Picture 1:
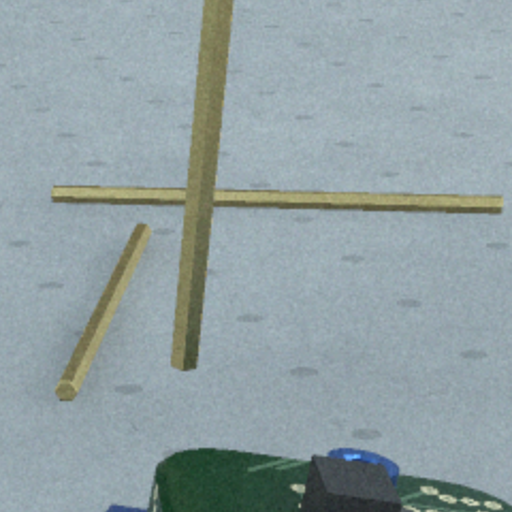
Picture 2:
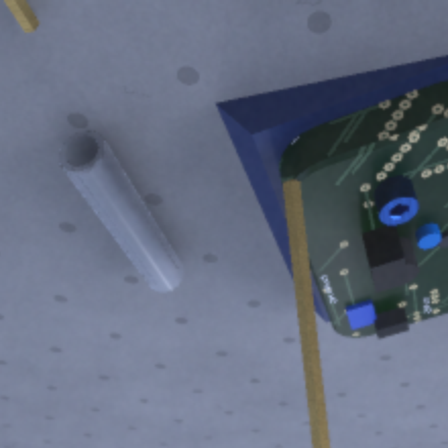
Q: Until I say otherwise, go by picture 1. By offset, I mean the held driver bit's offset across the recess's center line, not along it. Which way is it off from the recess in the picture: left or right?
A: Left
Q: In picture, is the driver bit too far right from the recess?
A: No
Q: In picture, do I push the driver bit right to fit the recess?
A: Yes
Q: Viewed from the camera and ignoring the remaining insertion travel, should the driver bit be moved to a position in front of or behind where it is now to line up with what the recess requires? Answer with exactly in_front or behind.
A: in_front
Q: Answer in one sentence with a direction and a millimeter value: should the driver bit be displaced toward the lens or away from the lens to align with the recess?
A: It should be displaced 13.9 mm toward the lens.
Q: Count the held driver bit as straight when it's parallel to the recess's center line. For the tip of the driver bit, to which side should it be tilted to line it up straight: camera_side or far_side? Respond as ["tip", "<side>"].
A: ["tip", "camera_side"]
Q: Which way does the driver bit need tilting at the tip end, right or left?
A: Left
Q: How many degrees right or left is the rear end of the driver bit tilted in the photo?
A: 4° left.
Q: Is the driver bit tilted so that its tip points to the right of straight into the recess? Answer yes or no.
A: yes
